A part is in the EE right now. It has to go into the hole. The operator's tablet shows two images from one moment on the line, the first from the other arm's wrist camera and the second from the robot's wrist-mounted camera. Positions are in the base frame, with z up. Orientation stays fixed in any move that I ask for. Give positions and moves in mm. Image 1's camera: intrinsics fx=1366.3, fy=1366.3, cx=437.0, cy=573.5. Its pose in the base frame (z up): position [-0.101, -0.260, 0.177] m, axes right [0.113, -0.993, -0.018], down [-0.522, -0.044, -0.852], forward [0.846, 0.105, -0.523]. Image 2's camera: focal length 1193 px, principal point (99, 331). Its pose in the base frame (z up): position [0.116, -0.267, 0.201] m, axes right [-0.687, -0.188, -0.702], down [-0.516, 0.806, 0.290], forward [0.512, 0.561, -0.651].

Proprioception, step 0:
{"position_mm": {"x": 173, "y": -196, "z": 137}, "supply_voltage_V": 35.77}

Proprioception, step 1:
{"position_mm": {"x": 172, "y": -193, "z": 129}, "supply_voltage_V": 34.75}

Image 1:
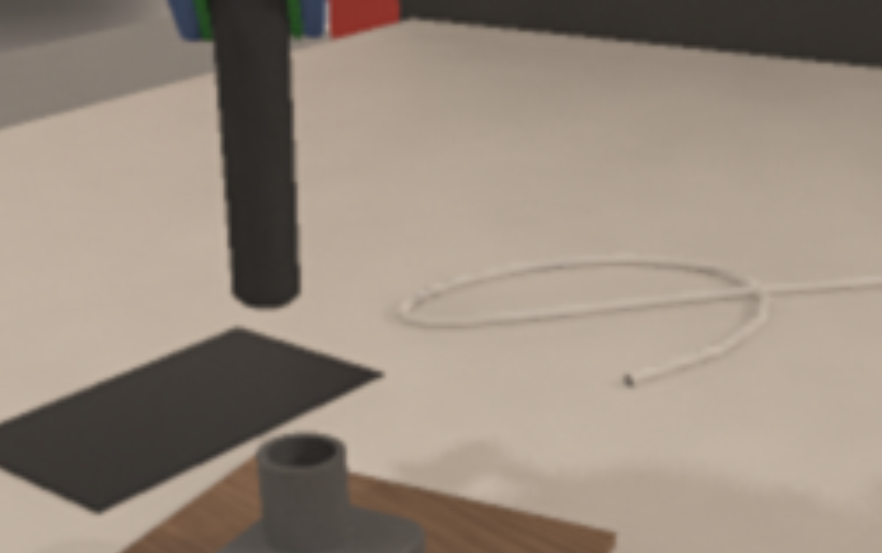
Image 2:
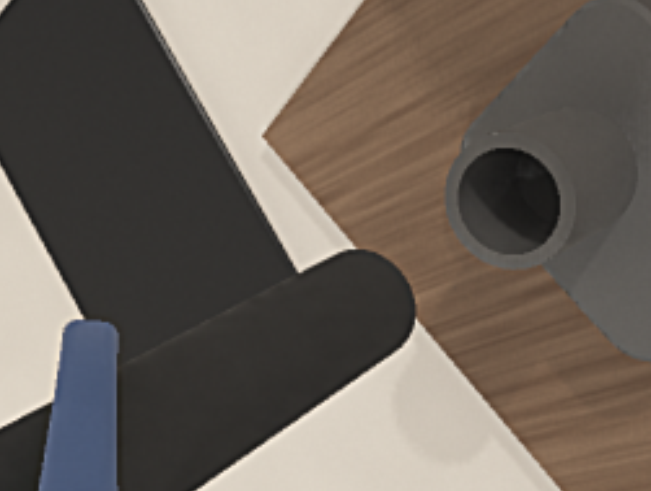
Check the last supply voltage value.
34.75 V
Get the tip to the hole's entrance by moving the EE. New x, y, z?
{"x": 174, "y": -197, "z": 92}
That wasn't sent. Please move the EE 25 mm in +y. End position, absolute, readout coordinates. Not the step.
{"x": 172, "y": -168, "z": 129}
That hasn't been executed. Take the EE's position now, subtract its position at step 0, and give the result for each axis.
{"x": -1, "y": 3, "z": -8}
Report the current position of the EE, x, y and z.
{"x": 172, "y": -193, "z": 129}
